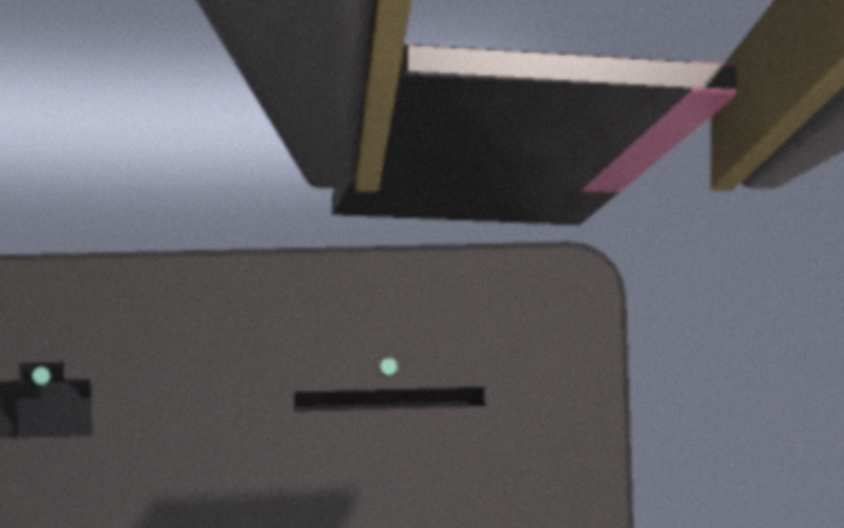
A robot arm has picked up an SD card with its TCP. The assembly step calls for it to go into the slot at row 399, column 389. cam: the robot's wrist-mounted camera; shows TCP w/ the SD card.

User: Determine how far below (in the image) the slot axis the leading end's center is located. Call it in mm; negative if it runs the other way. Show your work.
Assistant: Leading end at (456, 210), slot at (389, 399)
Gap along the axis ≈ 40.7 mm
Pushed straight in, it lands at (407, 308)
Its miss has a component of 90.8 px up in the image
Scale that way ≈ 7.85 px/mm
Offset = 90.8 / 7.85 = 11.6 mm
Answer: -11.6

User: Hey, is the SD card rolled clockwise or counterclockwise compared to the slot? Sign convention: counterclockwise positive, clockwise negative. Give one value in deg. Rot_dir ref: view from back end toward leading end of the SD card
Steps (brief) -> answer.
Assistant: Across its leading end, its midline runs from (331, 204) to (578, 215)
Matched to the slot, that would run from (331, 209) to (578, 211)
So it's rolled about 2° clockwise
Answer: -2

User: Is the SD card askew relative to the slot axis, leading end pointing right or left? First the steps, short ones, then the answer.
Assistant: Leading end at (456, 210)
30 mm back along its center line: (565, 79)
If it were straight, that would be at (522, 79)
The difference has a component of 43.8 px right
At about 14.08 px/mm, that's 43.8 / 14.08 = 3.1 mm
Its back end leans asin(3.1 / 30) = 6° that way, so its leading end points left
Answer: left
